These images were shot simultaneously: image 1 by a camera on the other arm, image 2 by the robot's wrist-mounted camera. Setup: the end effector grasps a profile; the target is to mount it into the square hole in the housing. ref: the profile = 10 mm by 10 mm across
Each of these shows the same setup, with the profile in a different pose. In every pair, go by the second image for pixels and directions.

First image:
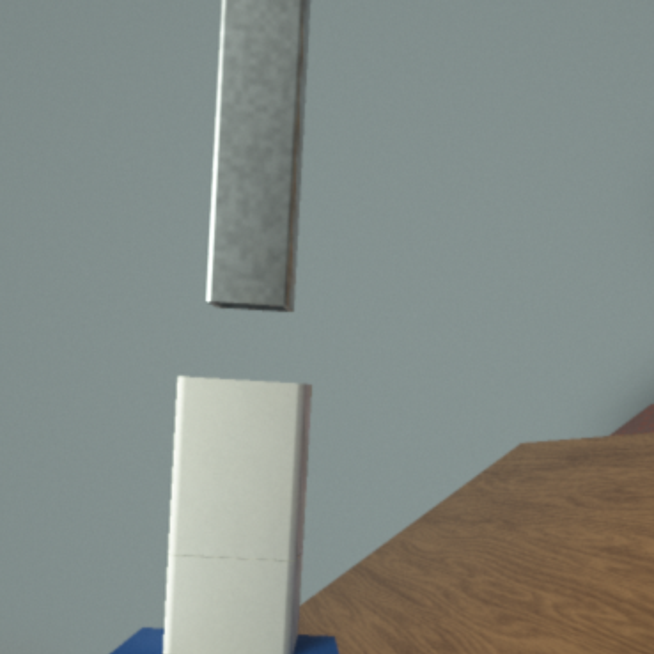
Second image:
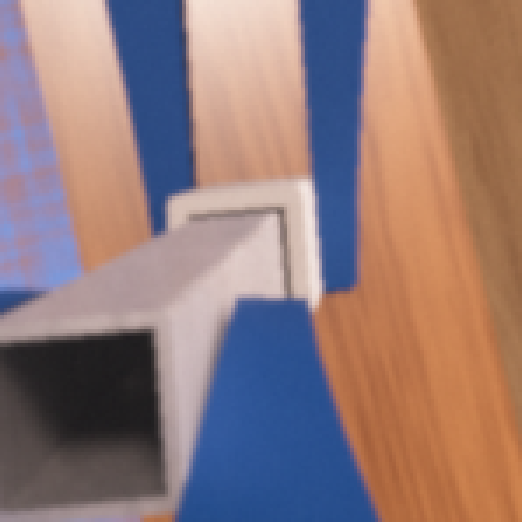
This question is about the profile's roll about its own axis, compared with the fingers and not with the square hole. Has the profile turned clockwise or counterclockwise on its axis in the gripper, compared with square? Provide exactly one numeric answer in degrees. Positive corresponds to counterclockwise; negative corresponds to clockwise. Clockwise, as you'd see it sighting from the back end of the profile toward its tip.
7.1
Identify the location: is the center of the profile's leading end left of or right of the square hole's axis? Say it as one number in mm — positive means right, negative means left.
0.1
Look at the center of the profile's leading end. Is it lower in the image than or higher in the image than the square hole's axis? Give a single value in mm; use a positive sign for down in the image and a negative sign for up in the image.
-0.2
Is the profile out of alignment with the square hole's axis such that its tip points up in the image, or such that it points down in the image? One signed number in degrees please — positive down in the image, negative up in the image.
-0.2
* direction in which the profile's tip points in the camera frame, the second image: [-0.06, 0.08, 1.00]

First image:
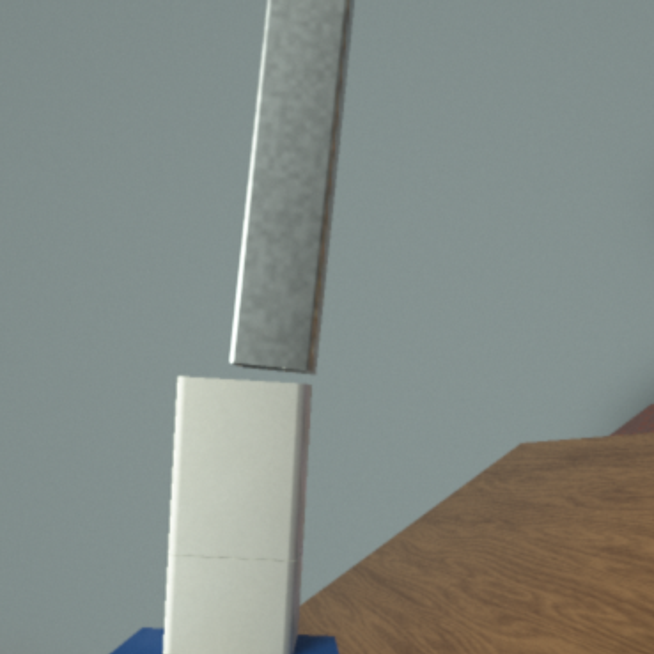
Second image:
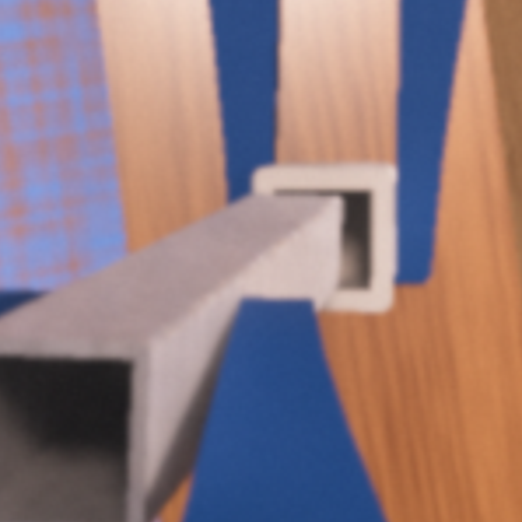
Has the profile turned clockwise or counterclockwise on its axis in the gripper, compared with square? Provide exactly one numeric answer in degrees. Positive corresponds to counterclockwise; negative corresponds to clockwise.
0.1
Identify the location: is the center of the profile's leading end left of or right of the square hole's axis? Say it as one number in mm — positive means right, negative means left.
-3.1
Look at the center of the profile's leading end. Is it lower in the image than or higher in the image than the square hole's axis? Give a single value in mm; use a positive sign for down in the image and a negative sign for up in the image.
0.1
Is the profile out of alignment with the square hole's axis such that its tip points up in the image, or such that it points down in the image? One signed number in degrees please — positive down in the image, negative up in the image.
-1.7
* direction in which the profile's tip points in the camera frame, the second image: [0.00, 0.06, 1.00]

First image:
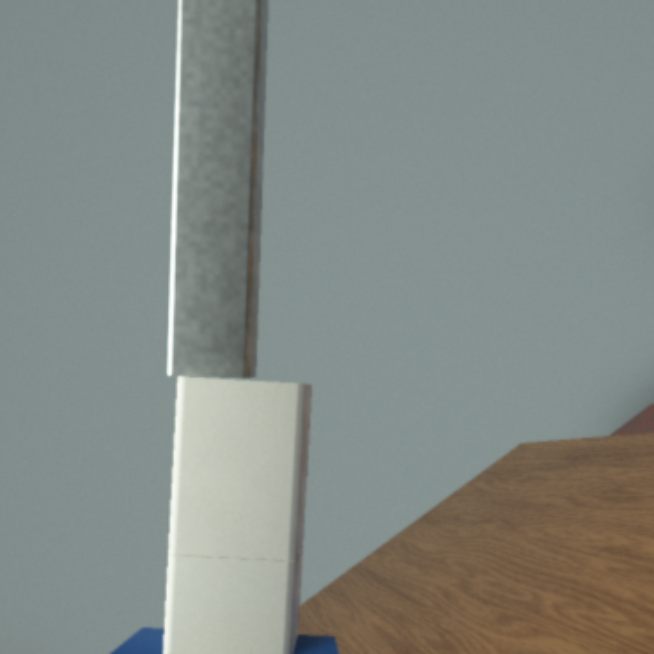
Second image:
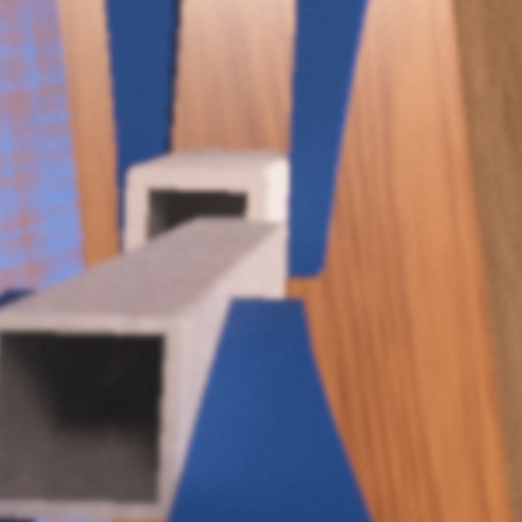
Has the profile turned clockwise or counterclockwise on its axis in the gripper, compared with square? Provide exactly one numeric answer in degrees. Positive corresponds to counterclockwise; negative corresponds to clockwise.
0.0
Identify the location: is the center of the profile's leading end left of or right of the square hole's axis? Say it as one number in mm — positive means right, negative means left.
4.6
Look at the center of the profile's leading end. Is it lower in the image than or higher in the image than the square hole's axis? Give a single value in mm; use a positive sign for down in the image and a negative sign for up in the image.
2.8
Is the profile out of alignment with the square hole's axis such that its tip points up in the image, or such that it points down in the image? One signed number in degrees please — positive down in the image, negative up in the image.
1.8
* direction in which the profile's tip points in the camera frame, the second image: [-0.06, 0.09, 0.99]

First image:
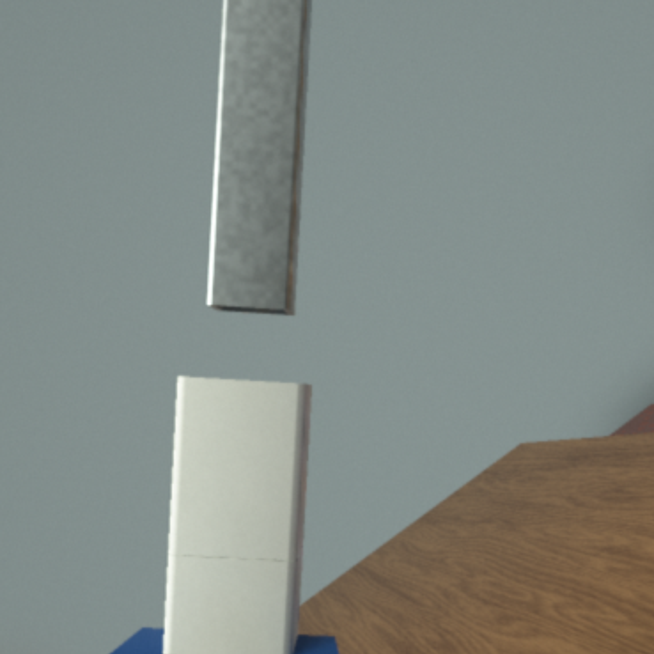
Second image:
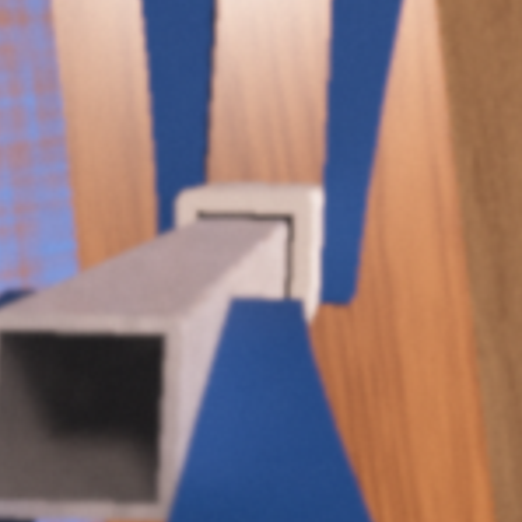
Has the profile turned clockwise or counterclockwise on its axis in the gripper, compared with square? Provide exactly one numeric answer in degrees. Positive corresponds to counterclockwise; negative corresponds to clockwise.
0.0
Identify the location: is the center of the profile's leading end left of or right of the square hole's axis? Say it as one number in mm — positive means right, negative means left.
0.0
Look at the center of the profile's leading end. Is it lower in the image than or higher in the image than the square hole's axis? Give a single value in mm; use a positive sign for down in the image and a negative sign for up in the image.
0.0
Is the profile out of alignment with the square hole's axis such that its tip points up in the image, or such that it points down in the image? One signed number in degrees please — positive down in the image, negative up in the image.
0.0
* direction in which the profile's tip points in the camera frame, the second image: [-0.06, 0.09, 0.99]
